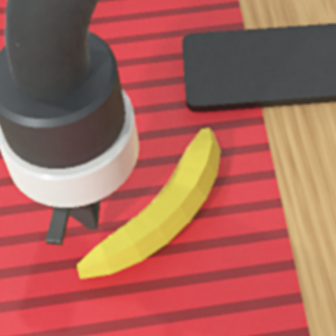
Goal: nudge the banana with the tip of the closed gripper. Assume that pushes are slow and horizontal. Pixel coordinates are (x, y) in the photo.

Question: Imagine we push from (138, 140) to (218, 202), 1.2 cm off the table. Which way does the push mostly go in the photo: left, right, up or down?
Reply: right

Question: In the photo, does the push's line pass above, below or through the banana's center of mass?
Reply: Above it

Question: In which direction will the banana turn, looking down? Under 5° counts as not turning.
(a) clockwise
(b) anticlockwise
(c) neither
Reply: a
